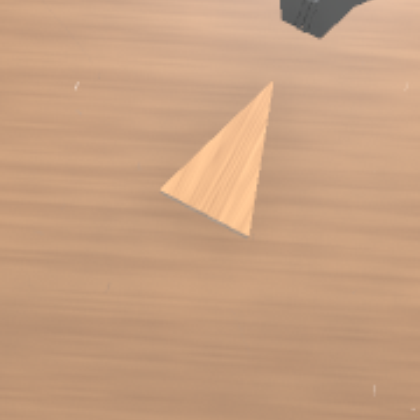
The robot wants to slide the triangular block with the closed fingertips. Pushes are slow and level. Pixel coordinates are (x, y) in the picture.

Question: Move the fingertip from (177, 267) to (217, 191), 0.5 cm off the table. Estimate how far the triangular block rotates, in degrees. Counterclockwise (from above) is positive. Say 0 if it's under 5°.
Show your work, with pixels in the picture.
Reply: In the picture, it goes mostly up.
The center of mass is at (227, 170).
The push's line passes through the center of mass.
Pushing up, through the center of mass, slides it with almost no turn.
Answer: 0
